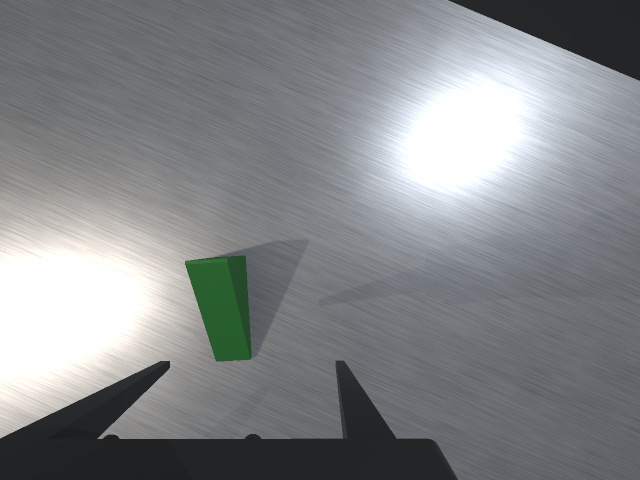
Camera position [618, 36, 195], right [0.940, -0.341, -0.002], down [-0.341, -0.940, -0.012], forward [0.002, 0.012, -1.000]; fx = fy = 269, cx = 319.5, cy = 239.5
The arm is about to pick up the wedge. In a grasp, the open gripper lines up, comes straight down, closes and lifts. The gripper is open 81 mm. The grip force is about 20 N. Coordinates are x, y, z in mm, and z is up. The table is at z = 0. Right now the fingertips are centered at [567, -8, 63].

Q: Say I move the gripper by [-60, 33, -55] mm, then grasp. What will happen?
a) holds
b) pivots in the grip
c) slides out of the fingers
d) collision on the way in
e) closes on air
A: d
